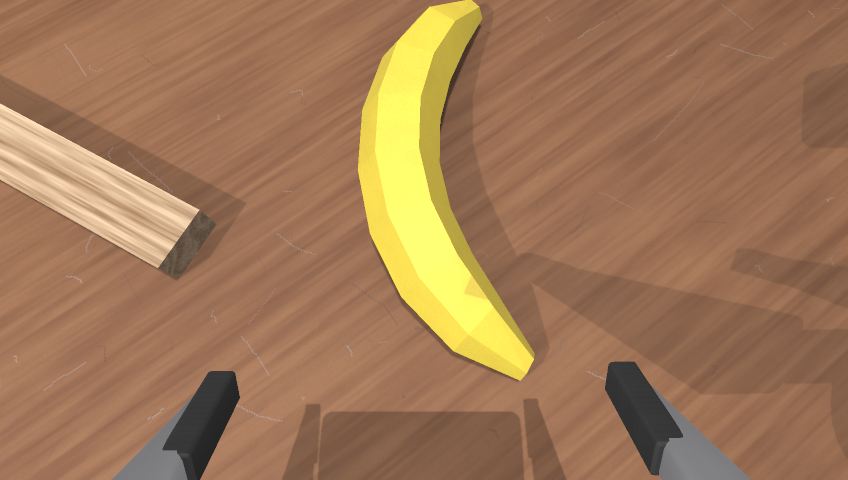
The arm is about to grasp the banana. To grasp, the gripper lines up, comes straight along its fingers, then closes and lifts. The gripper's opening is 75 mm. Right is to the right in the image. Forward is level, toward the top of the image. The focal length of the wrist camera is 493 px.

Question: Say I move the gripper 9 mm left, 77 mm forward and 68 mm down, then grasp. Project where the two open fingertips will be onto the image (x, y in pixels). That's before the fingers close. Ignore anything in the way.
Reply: (302, 178) and (498, 174)

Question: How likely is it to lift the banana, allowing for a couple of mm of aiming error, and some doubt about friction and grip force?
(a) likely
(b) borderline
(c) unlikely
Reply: b

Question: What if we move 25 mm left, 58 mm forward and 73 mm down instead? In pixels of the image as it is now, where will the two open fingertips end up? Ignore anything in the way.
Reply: (257, 228) and (454, 224)

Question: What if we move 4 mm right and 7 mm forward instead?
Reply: (262, 347) and (621, 339)

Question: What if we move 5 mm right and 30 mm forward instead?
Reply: (277, 244) and (614, 237)

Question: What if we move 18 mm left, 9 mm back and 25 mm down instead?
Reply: (197, 425) and (501, 418)
